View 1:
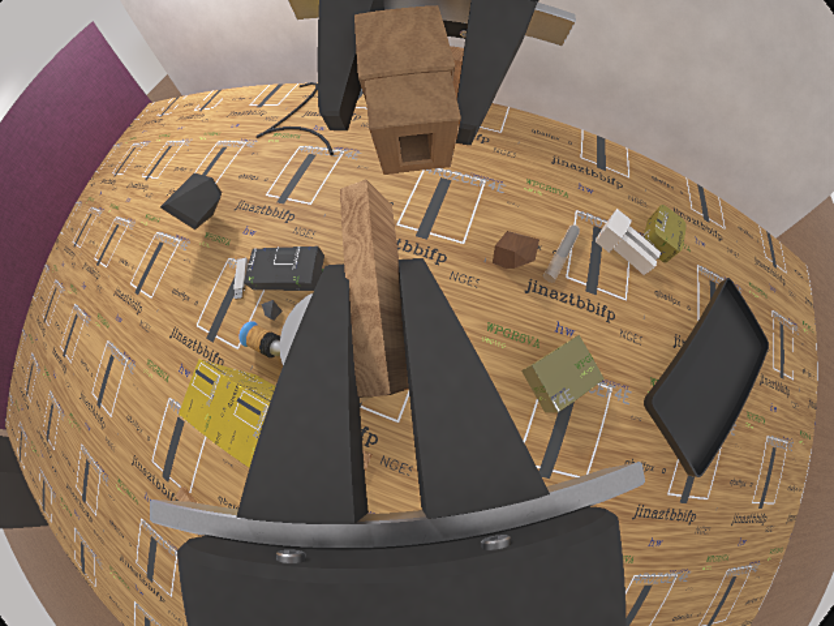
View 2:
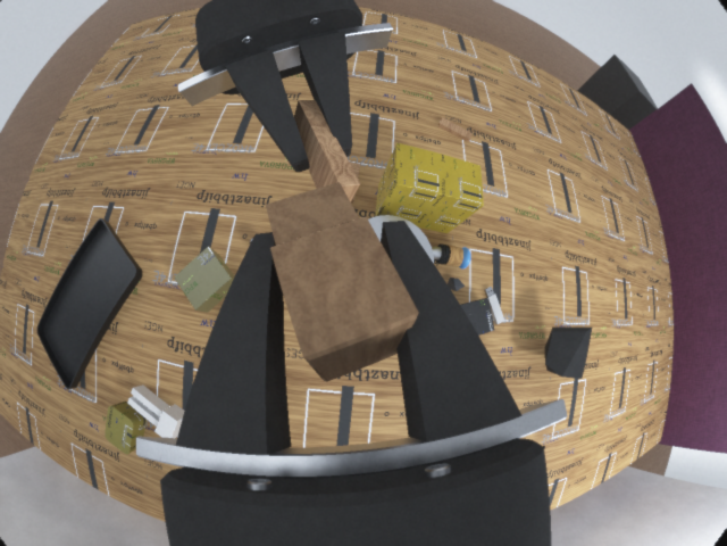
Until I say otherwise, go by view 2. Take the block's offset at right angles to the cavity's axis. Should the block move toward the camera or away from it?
toward

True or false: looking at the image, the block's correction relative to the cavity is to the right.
False

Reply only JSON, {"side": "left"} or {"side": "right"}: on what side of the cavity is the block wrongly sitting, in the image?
{"side": "right"}

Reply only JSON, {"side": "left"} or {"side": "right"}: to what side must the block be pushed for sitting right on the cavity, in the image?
{"side": "left"}

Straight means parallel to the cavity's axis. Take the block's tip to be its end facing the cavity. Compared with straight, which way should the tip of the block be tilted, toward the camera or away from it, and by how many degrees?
Toward the camera, 12°

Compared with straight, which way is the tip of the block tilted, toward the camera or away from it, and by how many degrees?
Away from the camera, 12°
